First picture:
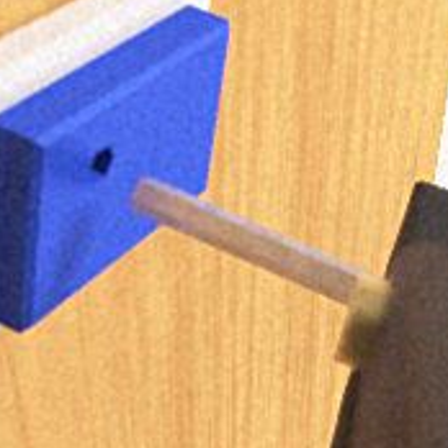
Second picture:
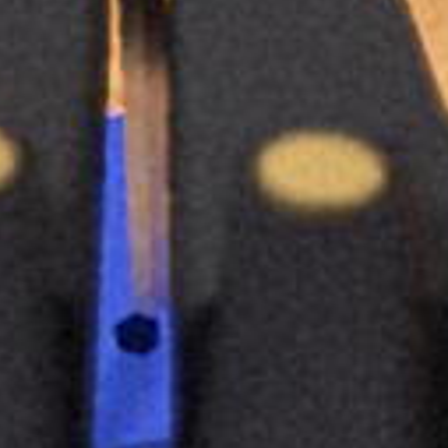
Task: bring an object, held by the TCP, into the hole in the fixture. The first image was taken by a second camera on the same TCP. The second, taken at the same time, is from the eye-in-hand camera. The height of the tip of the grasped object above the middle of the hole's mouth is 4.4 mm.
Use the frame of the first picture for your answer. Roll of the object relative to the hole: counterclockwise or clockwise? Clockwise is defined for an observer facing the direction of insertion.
clockwise

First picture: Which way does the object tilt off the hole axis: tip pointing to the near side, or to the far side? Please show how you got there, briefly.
If it were straight, the object would be seen about 65° from end-on
It's seen about 63° from end-on
Its rear end leans 65 - 63 = 2° to the near side, so its tip points to the far side
So: far side

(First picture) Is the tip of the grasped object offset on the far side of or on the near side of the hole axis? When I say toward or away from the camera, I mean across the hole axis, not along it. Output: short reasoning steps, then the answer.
The first picture: tip at (138, 192), hole at (101, 165)
The second picture: tip at (153, 296), hole at (138, 333)
Let g be the gap along the axis, d the offset away from the first picture's camera, and s the offset downward in the first picture
s ≈ 1.0 mm
In the first picture it looks 4.3 mm out along the axis: 0.89 g + 0.45 d = 4.3
In the second picture it looks 2.7 mm out along the axis: 0.57 g + 0.74 d - 0.35 s = 2.7
Solving: g = 4.5 mm, d = 0.7 mm
So: far side
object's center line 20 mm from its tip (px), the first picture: (318, 271)
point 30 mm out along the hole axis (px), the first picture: (375, 288)
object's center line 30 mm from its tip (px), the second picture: (143, 34)
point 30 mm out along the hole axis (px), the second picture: (137, 72)
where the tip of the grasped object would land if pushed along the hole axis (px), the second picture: (153, 331)
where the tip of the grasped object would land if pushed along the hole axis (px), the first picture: (100, 175)
